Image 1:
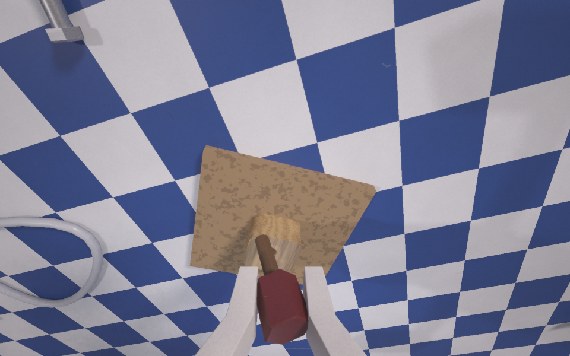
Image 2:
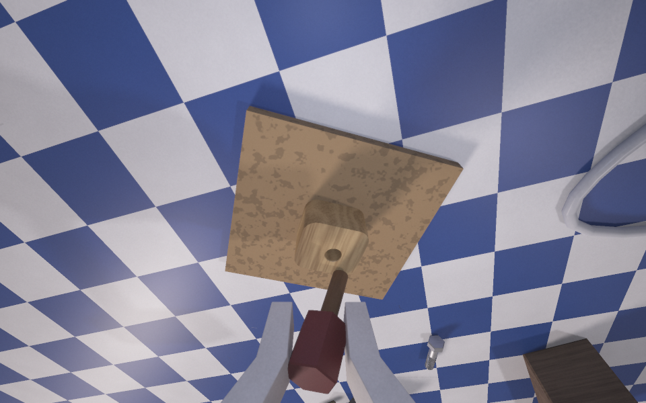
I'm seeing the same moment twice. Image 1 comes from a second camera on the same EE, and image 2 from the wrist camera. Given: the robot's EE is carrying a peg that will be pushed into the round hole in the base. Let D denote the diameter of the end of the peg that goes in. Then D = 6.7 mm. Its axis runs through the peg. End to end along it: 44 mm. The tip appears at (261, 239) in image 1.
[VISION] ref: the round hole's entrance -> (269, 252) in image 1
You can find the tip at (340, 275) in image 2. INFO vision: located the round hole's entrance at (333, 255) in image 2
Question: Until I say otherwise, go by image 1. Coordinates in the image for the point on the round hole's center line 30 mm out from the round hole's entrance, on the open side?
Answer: (266, 310)

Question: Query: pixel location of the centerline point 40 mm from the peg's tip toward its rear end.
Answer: (285, 320)

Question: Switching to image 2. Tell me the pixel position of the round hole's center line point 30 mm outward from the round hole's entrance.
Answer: (336, 320)

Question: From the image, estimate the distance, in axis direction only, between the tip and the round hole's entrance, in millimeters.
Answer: 1.0 mm

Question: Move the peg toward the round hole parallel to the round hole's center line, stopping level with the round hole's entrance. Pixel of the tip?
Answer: (340, 273)

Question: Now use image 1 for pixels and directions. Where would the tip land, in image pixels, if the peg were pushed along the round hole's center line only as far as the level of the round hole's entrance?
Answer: (261, 237)

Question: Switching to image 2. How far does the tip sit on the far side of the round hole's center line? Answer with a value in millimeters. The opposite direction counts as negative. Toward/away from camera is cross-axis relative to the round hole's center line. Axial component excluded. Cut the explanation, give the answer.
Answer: 10.9

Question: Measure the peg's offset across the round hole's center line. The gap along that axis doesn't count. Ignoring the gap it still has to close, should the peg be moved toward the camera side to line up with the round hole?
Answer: Yes

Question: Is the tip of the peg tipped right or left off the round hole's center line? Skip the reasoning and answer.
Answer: Right
